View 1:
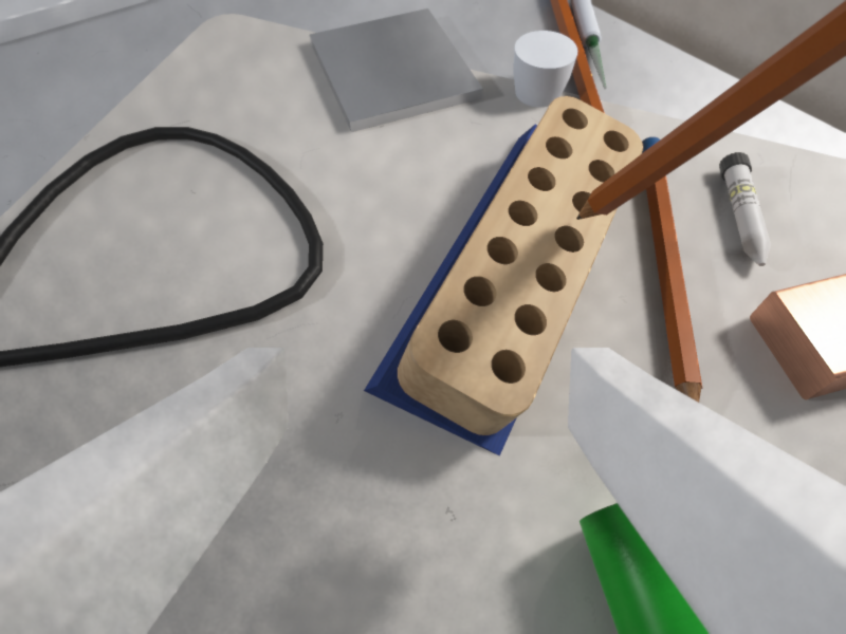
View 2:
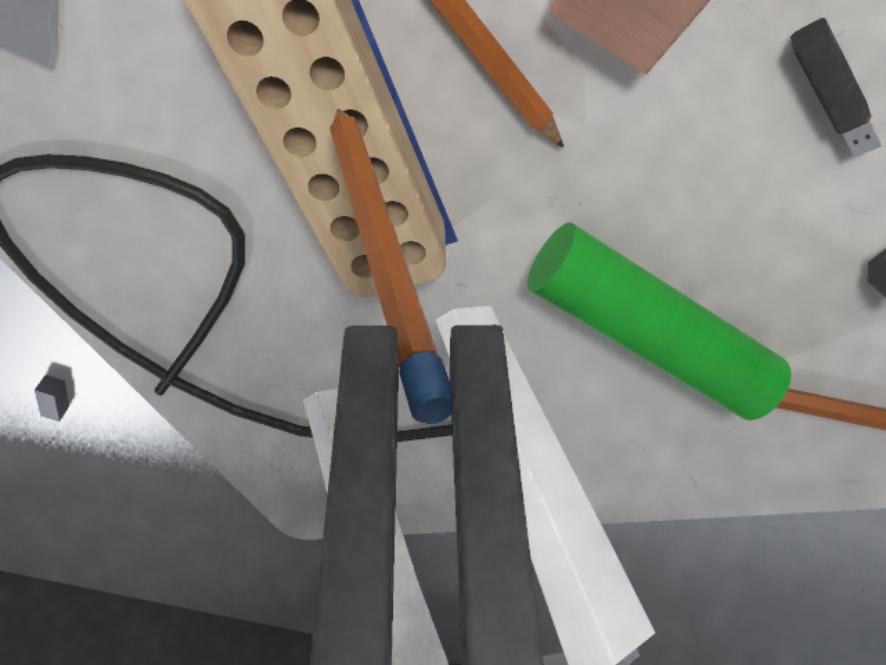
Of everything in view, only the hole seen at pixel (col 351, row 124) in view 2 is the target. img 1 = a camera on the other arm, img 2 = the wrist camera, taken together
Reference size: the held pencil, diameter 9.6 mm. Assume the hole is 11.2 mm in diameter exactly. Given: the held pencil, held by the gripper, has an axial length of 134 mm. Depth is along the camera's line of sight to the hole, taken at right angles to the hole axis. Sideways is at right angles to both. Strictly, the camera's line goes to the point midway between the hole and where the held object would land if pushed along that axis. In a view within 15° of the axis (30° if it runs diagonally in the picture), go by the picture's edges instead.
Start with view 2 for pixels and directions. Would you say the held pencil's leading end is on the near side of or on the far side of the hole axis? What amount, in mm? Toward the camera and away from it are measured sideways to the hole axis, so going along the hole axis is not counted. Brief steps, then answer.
View 2: leading end at (338, 110), hole at (351, 124)
View 1: leading end at (577, 218), hole at (569, 238)
Let g be the gap along the axis, d the offset away from view 2's camera, and s the offset to the right in view 2
s ≈ -4.7 mm
In view 2 it looks -4.0 mm out along the axis: 0.48 g + 0.88 d + 0.02 s = -4.0
In view 1 it looks 7.3 mm out along the axis: 0.66 g - 0.69 d - 0.28 s = 7.3
Solving: g = 2.8 mm, d = -6.0 mm
Final answer: 6.0 mm to the near side
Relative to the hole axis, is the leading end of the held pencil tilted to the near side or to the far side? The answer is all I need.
far side
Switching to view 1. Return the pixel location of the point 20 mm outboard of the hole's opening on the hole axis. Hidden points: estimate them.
(595, 205)
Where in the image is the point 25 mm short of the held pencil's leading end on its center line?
(623, 186)
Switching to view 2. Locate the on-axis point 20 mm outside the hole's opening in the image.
(347, 155)
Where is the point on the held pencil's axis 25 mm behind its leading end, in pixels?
(350, 147)
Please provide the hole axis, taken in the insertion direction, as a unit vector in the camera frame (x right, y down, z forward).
[-0.02, -0.68, 0.73]
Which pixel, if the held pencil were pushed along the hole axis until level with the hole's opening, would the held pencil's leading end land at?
(339, 105)
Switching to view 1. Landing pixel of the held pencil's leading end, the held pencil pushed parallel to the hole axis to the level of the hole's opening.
(574, 223)
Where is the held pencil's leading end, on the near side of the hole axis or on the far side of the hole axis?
far side
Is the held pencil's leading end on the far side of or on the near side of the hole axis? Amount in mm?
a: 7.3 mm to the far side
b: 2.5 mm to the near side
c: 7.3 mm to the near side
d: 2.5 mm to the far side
a
